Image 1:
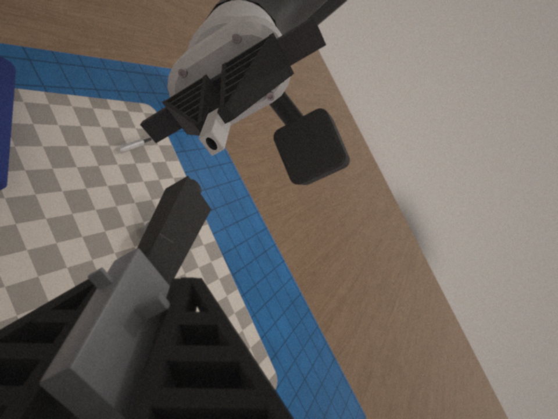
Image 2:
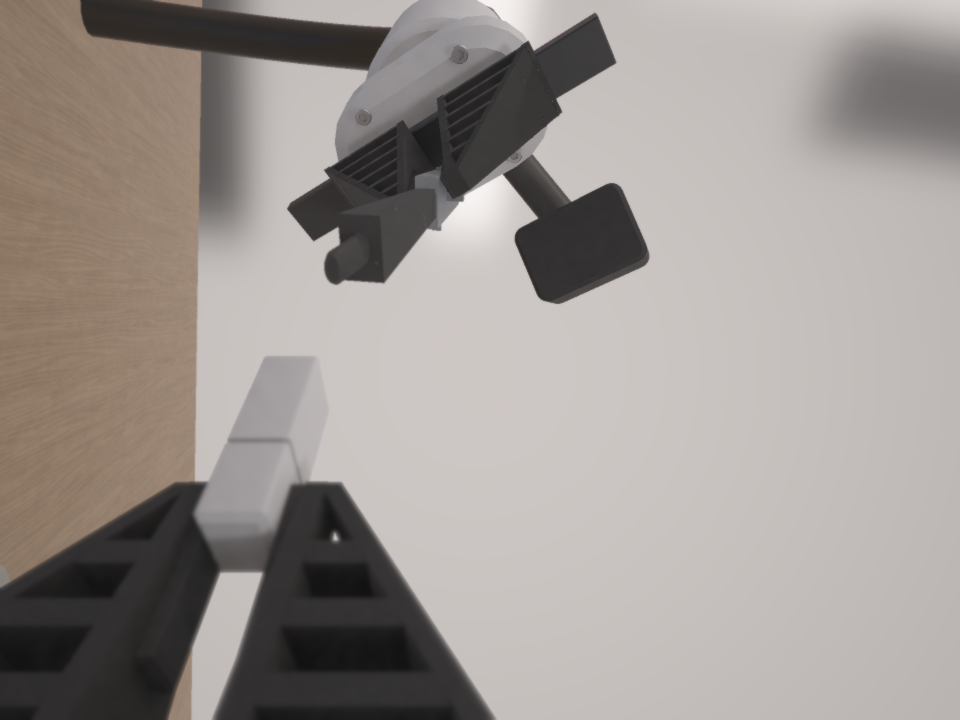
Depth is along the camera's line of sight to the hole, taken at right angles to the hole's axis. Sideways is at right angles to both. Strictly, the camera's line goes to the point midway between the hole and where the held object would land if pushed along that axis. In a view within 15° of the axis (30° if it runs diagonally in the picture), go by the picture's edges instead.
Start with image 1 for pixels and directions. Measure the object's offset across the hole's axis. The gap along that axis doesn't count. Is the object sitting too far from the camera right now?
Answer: Yes
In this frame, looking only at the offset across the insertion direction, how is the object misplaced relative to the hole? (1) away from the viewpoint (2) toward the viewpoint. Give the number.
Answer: 1
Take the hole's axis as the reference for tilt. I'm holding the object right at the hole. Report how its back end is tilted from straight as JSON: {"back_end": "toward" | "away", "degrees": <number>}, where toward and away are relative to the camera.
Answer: {"back_end": "toward", "degrees": 17}
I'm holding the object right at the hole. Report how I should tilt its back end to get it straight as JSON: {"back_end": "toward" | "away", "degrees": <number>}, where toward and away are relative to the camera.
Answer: {"back_end": "away", "degrees": 17}
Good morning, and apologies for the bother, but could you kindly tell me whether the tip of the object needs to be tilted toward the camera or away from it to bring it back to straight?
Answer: Toward
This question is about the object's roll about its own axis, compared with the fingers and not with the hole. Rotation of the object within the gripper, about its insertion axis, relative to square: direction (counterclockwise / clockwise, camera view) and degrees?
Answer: counterclockwise, 30°
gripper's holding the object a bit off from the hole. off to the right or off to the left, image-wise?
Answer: to the left
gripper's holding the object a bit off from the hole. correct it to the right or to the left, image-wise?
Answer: to the right
